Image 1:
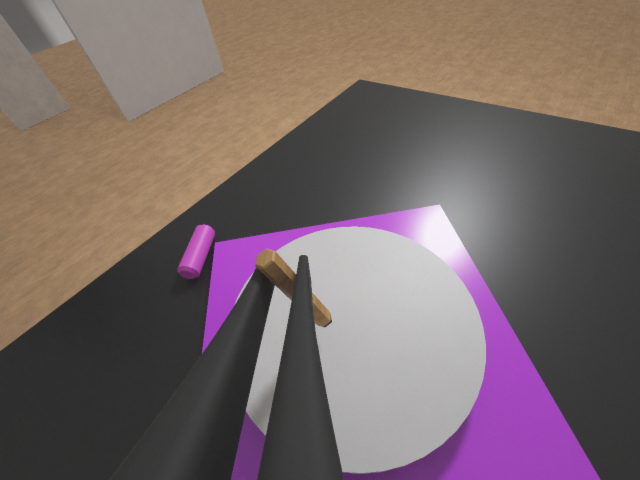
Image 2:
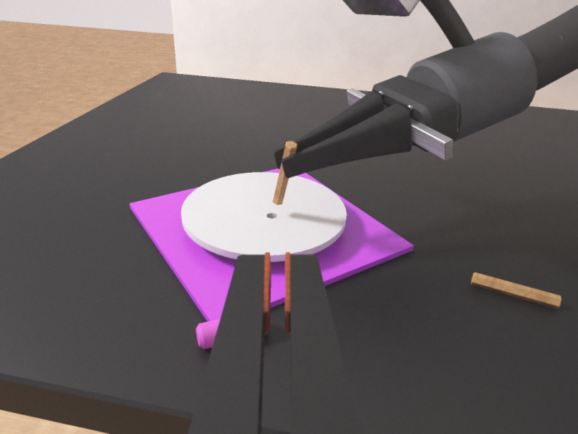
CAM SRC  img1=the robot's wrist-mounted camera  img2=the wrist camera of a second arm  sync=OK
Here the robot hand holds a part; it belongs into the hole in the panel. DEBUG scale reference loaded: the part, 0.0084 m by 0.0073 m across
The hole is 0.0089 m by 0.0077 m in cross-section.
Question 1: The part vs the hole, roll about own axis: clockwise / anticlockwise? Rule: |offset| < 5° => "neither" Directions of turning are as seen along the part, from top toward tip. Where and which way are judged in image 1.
clockwise
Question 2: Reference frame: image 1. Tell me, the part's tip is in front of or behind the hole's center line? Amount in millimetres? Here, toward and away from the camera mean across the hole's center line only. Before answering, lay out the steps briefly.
Image 1: tip at (323, 318), hole at (323, 319)
Image 2: tip at (277, 201), hole at (271, 215)
Let g be the gap along the axis, d the offset away from image 1's camera, and s the offset to the right in image 1
s ≈ 0.0 mm
In image 1 it looks 0.3 mm out along the axis: 0.45 g + 0.9 d = 0.3
In image 2 it looks 9.9 mm out along the axis: 0.86 g - 0.29 d + 0.42 s = 9.9
Solving: g = 9.9 mm, d = -4.6 mm
Answer: in front, 4.6 mm
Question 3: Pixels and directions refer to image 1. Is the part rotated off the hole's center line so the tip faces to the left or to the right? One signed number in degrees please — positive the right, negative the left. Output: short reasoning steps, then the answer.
Tip at (323, 318)
50 mm back along its center line: (267, 260)
If it were straight, that would be at (309, 250)
The difference has a component of 44.5 px to the left
At about 3.03 px/mm, that's 44.5 / 3.03 = 14.7 mm
Its top leans asin(14.7 / 50) = 17° that way, so its tip points to the right
Answer: +17
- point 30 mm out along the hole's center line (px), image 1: (317, 286)
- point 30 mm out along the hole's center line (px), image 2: (272, 178)
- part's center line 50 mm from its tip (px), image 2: (291, 146)
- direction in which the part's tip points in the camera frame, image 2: [-0.19, 0.68, 0.70]
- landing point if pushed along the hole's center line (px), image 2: (277, 213)
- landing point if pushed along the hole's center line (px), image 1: (325, 328)
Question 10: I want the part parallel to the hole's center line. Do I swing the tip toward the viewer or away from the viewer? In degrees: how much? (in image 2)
toward, 15°
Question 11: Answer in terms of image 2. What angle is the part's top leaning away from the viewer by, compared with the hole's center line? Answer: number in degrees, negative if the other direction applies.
-15
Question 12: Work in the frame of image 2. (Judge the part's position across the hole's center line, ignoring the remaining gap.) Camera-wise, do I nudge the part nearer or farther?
nearer
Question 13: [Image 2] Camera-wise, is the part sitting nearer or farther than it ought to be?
farther
